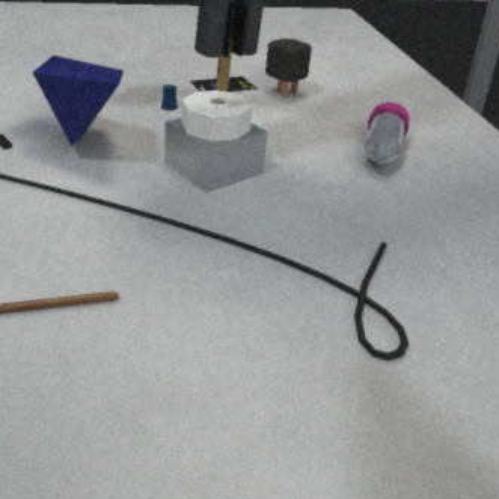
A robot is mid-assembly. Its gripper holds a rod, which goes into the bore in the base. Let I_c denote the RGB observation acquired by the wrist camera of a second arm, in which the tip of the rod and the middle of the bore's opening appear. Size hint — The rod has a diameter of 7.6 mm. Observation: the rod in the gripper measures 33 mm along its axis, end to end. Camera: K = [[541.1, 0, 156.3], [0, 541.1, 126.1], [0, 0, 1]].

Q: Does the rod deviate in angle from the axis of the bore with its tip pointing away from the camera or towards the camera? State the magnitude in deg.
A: Hard to tell from this view: probably between 11 deg towards and 19 deg away. I'd look again from closer, or from another side.
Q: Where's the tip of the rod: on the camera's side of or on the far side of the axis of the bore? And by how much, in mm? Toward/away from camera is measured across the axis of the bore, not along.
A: Hard to tell from this view: probably between 11.0 mm to the camera's side and 0.0 mm. I'd look again from closer, or from another side.
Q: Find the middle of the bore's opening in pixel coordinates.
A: (217, 101)
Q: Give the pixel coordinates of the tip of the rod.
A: (221, 89)
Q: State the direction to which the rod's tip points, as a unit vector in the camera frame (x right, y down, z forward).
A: [-0.03, 0.88, 0.48]
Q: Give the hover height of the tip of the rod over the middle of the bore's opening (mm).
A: 8.9 mm
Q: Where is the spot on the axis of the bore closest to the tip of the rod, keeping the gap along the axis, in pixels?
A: (218, 87)
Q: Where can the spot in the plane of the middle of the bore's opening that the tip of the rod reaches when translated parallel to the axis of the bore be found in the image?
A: (220, 103)
